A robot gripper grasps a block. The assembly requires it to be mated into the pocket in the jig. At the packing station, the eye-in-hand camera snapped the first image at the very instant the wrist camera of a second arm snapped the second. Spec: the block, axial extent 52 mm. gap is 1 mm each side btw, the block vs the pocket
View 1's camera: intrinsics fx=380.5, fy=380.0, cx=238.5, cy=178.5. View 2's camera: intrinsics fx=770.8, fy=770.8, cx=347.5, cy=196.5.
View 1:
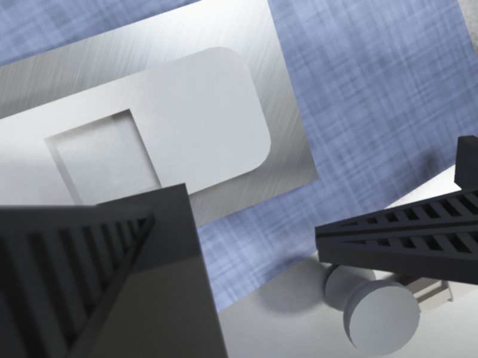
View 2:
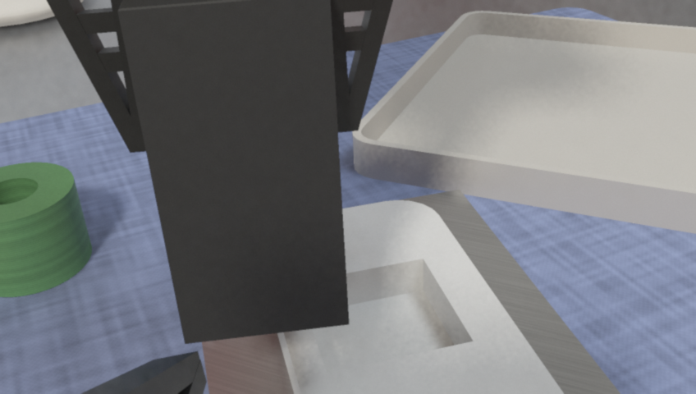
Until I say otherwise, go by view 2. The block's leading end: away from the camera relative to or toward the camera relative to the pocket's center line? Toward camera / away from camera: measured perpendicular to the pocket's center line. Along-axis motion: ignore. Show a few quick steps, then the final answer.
View 2: tip at (265, 286), pocket at (379, 310)
View 1: tip at (152, 233), pocket at (105, 164)
Let g be the gap along the axis, d the offset away from view 2's camera, and s the offset to the right in view 2
s ≈ -20.1 mm
In view 2 it looks 4.6 mm out along the axis: 0.78 g + 0.63 d + 0.05 s = 4.6
In view 1 it looks 22.8 mm across the axis (right is positive): -0.63 d - 0.78 s = 22.8
Solving: g = 16.3 mm, d = -11.3 mm
So: Toward

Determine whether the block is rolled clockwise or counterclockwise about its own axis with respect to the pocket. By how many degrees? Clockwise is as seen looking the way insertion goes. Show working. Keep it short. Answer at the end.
Across its tip, its midline runs from (189, 294) to (339, 277)
Matched to the pocket, that would run from (189, 300) to (338, 272)
So it's rolled about 7° clockwise
So: Clockwise, 7°

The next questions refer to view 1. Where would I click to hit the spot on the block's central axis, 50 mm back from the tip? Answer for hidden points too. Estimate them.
(143, 338)

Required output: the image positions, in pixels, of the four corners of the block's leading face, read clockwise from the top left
(96, 203), (185, 182), (204, 261), (120, 284)

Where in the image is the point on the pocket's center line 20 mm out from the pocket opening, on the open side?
(94, 177)

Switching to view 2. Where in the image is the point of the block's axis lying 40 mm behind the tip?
(236, 59)

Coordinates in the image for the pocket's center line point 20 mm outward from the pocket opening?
(376, 222)

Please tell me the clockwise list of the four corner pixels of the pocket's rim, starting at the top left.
(296, 283), (423, 258), (473, 341), (326, 373)

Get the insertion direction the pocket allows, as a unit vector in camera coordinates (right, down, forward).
[0.05, 0.86, 0.51]

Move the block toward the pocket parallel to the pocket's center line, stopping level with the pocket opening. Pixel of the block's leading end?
(274, 359)

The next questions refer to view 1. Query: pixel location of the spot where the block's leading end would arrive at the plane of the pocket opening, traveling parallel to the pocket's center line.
(154, 216)
